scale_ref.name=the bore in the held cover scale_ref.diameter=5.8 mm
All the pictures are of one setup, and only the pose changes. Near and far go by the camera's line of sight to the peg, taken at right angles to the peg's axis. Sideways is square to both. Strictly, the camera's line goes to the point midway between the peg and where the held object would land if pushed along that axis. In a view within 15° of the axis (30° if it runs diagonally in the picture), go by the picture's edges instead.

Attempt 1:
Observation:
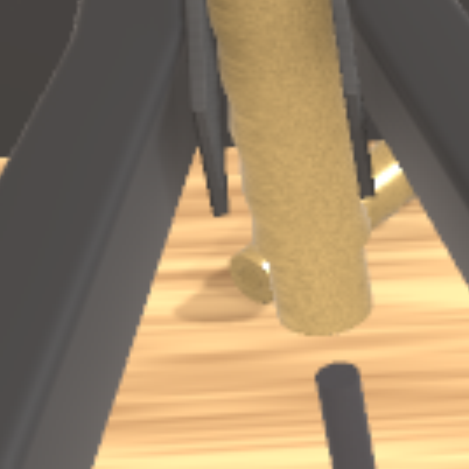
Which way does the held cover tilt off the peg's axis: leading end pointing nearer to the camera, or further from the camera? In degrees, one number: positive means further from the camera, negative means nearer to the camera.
0
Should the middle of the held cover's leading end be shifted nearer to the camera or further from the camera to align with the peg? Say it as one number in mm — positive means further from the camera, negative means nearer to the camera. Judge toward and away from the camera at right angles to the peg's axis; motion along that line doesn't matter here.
0.0
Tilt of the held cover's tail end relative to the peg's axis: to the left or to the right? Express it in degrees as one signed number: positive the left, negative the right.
0
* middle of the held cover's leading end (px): [325, 309]
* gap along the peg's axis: 10.6 mm

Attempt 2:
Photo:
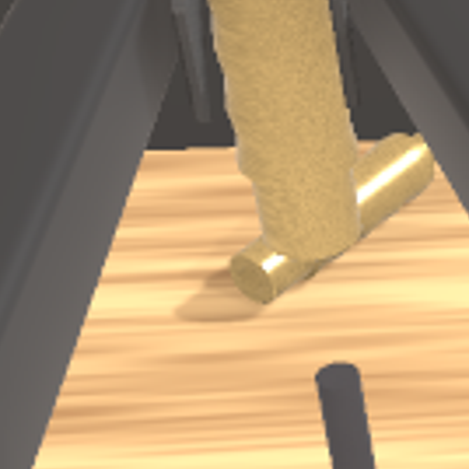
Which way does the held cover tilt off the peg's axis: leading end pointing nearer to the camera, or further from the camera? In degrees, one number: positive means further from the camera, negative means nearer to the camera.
0
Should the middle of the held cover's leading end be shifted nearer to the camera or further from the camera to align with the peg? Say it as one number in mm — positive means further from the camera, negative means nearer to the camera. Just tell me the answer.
-0.1
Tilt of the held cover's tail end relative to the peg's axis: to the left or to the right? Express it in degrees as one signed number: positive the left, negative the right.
0
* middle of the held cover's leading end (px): [312, 233]
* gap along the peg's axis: 21.9 mm

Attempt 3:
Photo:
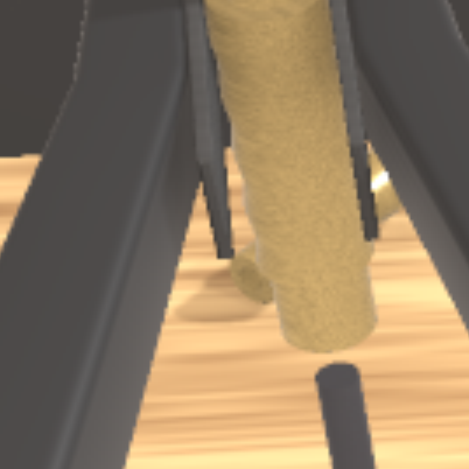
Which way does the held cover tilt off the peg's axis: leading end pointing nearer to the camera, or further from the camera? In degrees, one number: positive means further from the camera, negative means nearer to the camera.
1
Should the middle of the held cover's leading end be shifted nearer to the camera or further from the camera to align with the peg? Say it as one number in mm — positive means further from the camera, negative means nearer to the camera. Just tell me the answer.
1.3
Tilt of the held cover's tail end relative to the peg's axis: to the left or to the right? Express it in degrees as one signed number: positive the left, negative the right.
1
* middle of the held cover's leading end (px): [329, 324]
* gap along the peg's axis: 9.1 mm

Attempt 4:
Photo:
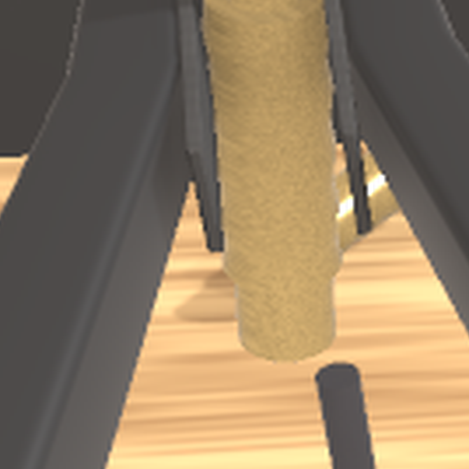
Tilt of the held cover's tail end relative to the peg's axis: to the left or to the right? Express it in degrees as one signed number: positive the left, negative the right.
-5
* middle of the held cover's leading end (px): [287, 335]
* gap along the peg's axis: 7.5 mm
